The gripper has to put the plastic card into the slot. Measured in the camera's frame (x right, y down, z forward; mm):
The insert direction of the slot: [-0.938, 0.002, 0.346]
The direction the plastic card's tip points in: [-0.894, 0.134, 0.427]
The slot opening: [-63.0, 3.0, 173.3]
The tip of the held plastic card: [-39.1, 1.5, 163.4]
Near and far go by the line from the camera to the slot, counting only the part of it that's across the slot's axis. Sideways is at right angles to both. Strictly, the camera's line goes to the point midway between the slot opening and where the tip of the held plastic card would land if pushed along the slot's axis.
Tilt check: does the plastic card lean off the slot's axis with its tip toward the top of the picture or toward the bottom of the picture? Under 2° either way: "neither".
Down

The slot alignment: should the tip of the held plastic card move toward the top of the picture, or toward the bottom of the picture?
Down

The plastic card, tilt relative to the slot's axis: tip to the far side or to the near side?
Far side

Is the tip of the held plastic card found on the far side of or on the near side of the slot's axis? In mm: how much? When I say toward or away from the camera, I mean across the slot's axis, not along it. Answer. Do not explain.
Near side, 1.0 mm
